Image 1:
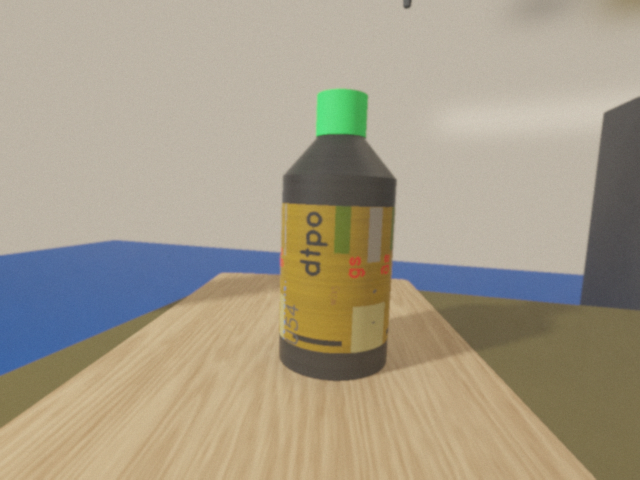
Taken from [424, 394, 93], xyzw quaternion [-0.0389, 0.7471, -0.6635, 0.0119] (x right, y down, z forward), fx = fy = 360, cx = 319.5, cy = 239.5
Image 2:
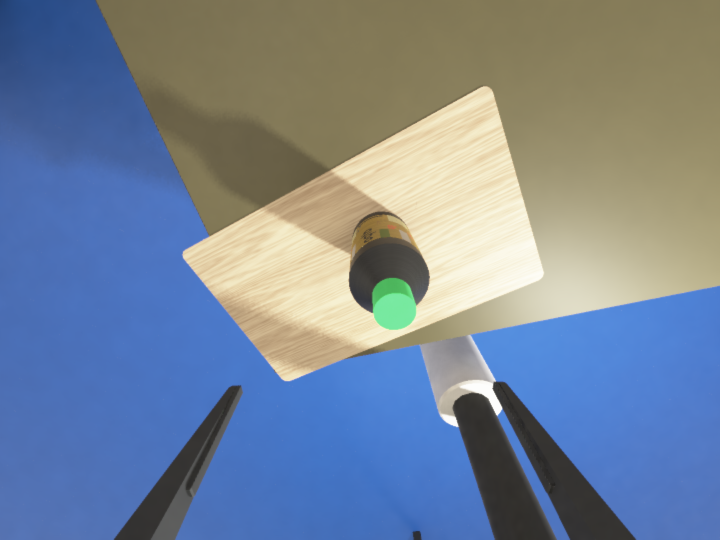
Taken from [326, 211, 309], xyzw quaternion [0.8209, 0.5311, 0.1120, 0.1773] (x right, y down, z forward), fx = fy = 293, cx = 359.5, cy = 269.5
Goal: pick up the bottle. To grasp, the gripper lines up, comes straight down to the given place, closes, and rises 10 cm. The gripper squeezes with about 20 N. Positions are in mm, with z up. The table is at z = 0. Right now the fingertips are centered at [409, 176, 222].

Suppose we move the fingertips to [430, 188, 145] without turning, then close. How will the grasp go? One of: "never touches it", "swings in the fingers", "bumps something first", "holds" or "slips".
holds

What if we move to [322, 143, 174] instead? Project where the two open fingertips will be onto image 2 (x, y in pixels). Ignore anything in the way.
[114, 197] and [330, 192]

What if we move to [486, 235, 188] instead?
[427, 402] and [604, 400]
